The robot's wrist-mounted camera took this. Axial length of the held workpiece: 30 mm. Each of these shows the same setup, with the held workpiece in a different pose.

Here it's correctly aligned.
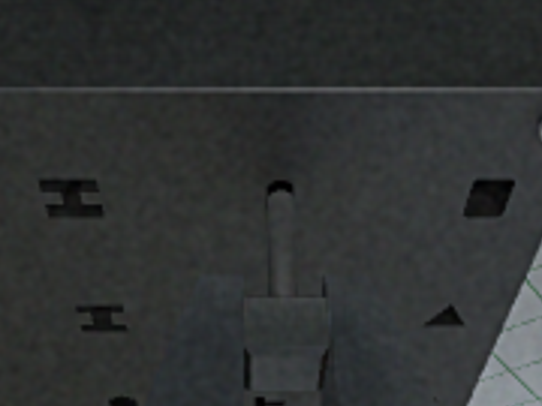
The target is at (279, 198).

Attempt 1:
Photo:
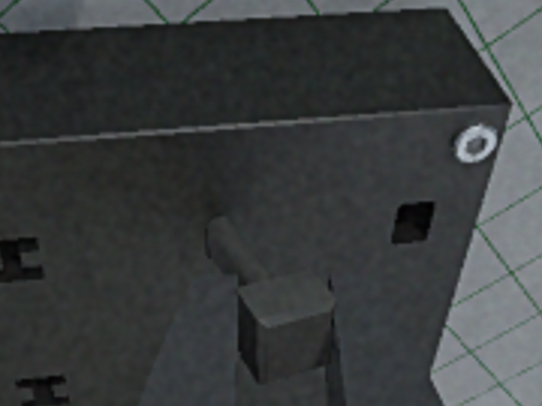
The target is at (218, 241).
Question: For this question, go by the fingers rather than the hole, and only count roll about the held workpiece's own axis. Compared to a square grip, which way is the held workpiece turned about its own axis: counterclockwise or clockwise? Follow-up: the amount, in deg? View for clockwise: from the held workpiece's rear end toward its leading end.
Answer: counterclockwise, 2°
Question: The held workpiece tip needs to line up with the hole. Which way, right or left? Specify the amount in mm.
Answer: 0 mm
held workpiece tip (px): (220, 238)
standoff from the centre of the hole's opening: 1 mm

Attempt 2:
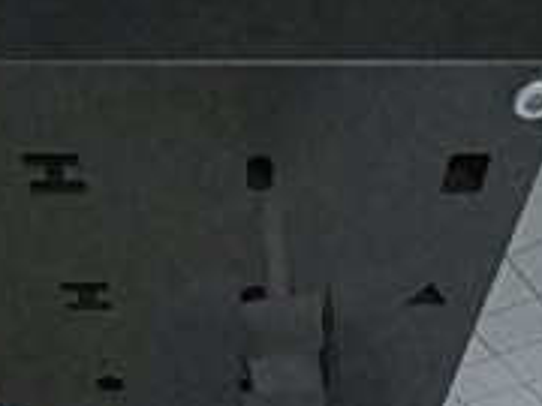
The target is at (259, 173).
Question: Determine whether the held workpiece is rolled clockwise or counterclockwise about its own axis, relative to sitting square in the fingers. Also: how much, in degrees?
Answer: counterclockwise, 8°
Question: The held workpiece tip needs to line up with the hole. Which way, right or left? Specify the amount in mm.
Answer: left, 2 mm
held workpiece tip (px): (273, 207)
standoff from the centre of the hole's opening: 7 mm

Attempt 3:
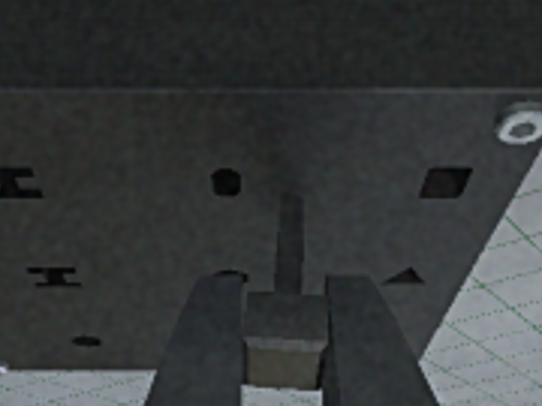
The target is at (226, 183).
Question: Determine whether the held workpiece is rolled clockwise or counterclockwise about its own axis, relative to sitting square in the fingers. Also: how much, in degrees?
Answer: clockwise, 1°
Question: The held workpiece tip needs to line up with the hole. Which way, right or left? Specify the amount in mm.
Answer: left, 10 mm
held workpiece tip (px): (292, 213)
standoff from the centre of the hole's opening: 1 mm

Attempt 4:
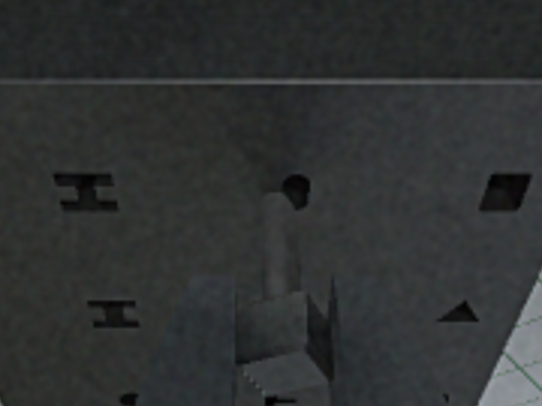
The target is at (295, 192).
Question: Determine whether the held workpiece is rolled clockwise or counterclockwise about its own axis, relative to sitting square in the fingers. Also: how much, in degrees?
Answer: counterclockwise, 25°
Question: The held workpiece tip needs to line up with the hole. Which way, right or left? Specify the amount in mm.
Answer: right, 3 mm
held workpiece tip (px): (280, 208)
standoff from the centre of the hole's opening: 3 mm

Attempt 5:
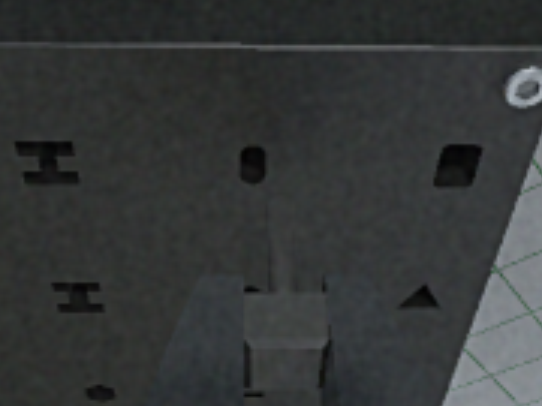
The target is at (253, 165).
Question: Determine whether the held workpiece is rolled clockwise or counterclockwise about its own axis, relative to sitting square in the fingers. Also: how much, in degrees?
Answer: 0°
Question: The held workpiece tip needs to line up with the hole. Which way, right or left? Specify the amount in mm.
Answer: left, 4 mm
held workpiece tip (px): (279, 214)
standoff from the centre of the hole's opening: 8 mm

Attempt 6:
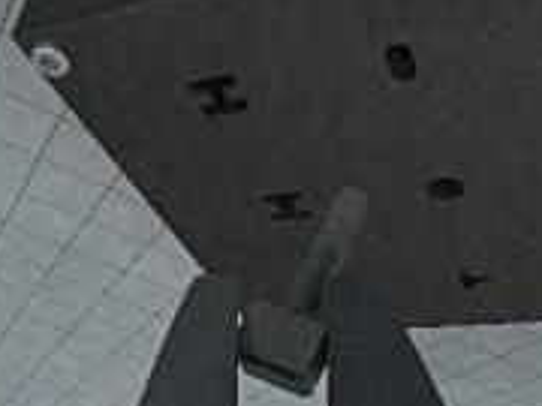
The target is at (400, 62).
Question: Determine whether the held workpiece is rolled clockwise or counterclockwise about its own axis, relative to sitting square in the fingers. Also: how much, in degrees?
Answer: counterclockwise, 11°
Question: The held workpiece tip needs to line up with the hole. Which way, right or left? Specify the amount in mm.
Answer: right, 5 mm
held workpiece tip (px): (354, 199)
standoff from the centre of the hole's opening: 27 mm

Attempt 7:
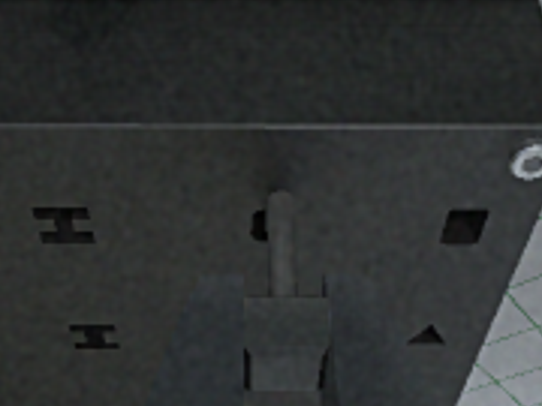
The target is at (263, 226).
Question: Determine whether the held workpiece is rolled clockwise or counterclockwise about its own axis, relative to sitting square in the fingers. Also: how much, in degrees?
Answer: 0°
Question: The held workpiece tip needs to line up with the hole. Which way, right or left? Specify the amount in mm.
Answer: left, 3 mm
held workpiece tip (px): (280, 208)
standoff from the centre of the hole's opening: 2 mm
